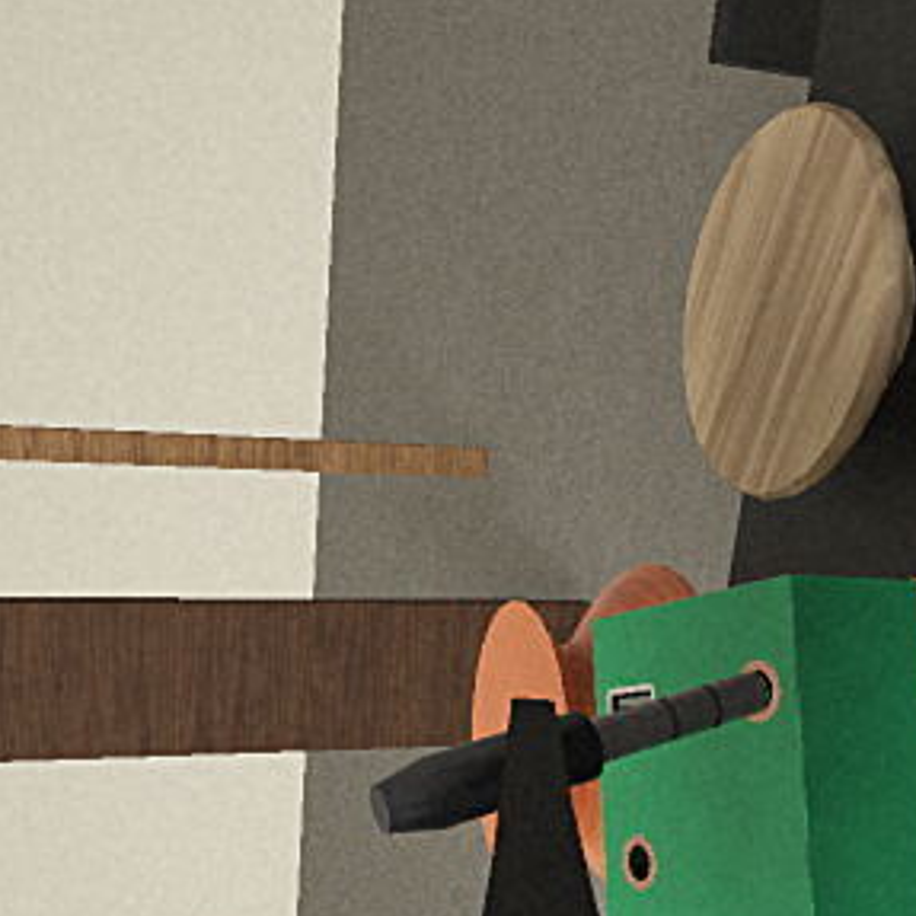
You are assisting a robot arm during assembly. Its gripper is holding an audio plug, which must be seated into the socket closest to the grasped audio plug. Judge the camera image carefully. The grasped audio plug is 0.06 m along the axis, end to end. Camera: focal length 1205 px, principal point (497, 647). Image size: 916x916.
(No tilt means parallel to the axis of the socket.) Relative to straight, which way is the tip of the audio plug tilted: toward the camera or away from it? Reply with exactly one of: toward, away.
toward
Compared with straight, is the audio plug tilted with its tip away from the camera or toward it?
It's tilted with its tip toward the camera.
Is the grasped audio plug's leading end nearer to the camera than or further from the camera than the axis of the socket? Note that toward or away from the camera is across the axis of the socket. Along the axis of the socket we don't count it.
Nearer
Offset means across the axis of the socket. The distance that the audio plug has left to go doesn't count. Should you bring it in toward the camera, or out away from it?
Out away from it
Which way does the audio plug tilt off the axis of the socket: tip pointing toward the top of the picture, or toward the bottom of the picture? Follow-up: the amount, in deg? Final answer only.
Up, 14°
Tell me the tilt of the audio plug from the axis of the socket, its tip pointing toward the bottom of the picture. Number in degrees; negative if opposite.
-14
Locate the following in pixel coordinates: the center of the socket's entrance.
(758, 691)
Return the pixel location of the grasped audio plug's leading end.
(758, 690)
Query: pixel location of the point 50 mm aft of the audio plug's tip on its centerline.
(452, 786)
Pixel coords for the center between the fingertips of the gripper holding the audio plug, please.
(523, 757)
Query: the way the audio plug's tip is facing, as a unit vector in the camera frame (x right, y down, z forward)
[0.88, -0.23, 0.42]
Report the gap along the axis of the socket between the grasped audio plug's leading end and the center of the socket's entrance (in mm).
9 mm
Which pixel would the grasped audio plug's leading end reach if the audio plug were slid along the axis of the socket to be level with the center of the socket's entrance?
(805, 690)
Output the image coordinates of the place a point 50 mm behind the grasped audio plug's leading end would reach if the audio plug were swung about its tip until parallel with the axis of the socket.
(455, 692)
